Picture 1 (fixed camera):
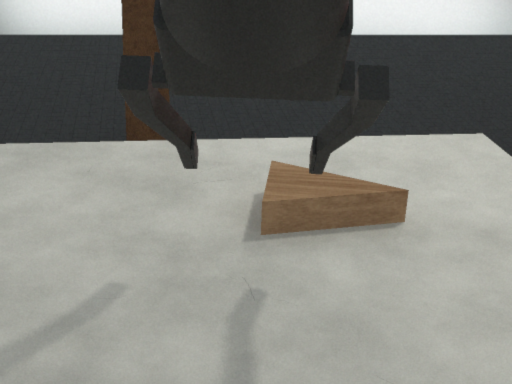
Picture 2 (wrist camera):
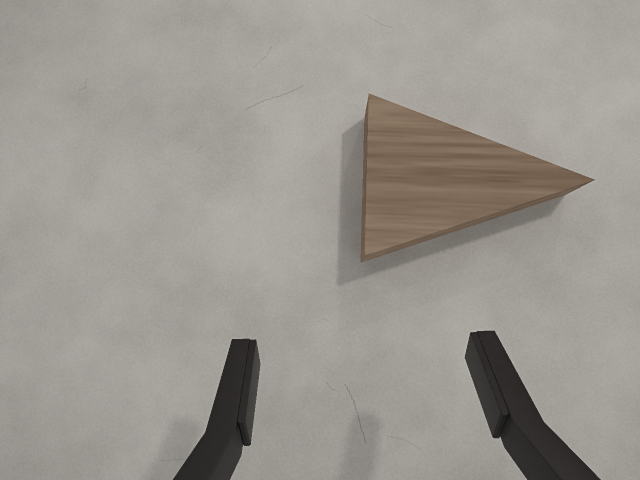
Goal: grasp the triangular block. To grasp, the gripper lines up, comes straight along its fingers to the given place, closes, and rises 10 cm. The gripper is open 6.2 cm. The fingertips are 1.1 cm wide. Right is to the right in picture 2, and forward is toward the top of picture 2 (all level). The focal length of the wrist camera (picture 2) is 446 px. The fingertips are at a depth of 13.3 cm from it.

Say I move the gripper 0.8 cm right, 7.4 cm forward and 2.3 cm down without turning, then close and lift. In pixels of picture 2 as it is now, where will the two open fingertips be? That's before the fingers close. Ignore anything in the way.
[294, 145] and [458, 138]

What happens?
The fingers miss it, and close on air.
